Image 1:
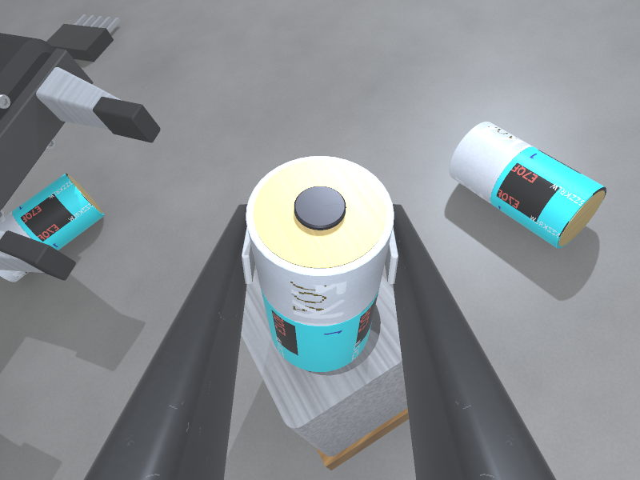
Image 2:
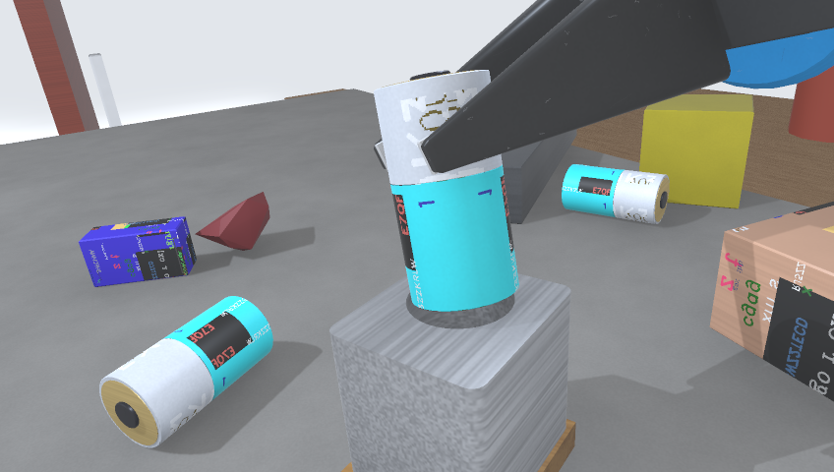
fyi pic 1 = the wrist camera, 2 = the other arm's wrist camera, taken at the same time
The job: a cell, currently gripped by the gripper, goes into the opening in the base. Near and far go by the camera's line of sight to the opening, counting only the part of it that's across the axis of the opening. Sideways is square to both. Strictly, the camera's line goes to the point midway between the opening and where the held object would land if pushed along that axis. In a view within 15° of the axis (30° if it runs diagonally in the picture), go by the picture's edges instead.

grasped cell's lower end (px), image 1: (320, 323)
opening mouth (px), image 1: (330, 325)
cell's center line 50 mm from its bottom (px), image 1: (320, 209)
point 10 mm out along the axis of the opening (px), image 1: (322, 310)
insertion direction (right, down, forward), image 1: [0.22, 0.52, 0.82]
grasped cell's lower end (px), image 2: (465, 292)
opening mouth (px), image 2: (460, 298)
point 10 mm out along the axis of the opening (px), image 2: (458, 262)
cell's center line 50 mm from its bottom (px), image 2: (430, 80)
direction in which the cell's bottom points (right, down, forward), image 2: [0.17, 0.96, 0.21]
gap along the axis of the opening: 2.7 mm
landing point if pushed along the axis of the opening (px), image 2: (465, 302)
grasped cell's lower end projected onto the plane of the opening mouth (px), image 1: (322, 327)
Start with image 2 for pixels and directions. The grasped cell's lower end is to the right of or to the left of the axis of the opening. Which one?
right
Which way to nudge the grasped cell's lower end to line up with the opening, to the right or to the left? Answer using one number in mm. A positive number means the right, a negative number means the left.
-1.3
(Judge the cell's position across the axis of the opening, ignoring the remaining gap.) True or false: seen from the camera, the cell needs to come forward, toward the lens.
False
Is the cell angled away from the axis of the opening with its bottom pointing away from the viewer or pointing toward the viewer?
toward
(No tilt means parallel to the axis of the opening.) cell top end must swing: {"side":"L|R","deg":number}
{"side":"R","deg":6}
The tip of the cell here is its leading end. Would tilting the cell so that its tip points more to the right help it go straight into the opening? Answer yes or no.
no
